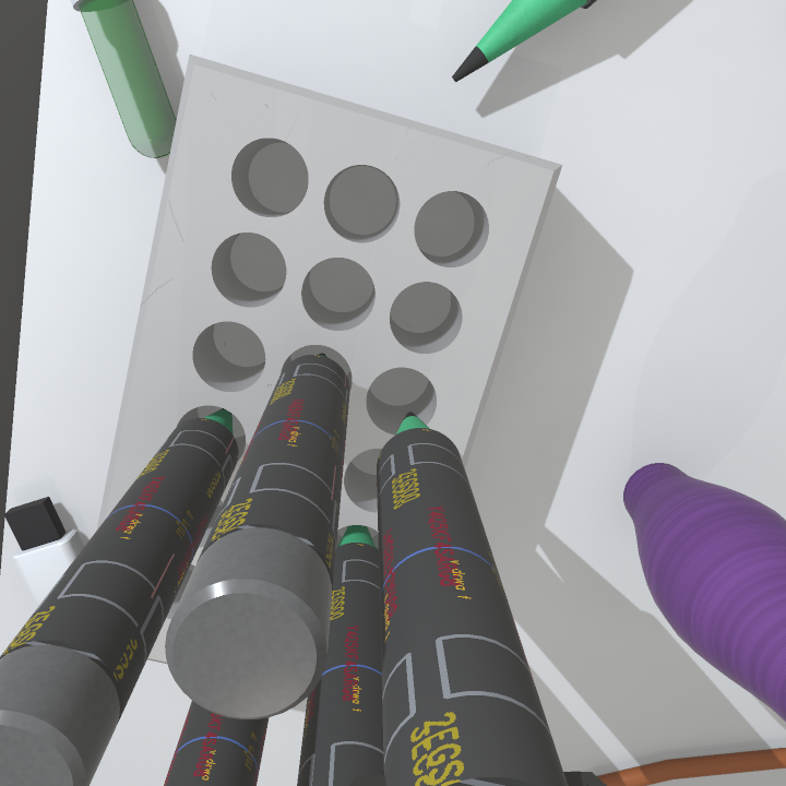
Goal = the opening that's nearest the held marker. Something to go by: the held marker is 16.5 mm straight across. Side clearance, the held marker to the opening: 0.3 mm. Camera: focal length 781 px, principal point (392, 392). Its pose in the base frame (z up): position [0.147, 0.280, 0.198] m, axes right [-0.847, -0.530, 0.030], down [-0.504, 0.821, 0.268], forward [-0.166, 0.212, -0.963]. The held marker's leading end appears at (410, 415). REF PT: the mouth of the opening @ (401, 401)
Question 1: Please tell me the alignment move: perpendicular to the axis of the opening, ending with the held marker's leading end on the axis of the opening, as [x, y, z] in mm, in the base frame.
[2.3, -0.3, 0.0]
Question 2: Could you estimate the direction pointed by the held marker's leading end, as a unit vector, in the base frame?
[0.00, 0.00, -1.00]
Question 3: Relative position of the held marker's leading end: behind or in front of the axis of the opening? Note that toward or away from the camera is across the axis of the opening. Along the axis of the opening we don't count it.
behind
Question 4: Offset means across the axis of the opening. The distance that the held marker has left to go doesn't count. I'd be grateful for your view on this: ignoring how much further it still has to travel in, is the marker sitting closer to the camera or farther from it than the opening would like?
farther
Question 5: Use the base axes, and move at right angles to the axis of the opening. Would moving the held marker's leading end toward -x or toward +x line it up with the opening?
+x
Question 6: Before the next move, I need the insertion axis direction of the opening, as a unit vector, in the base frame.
[0.00, 0.00, -1.00]
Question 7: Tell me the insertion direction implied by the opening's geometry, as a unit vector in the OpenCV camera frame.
[-0.03, -0.27, 0.96]
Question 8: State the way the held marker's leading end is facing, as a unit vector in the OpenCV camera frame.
[-0.03, -0.27, 0.96]
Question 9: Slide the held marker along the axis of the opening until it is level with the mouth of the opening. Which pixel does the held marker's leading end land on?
(408, 407)
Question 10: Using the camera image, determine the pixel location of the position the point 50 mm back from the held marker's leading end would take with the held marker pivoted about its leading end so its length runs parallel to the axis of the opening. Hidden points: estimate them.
(425, 500)
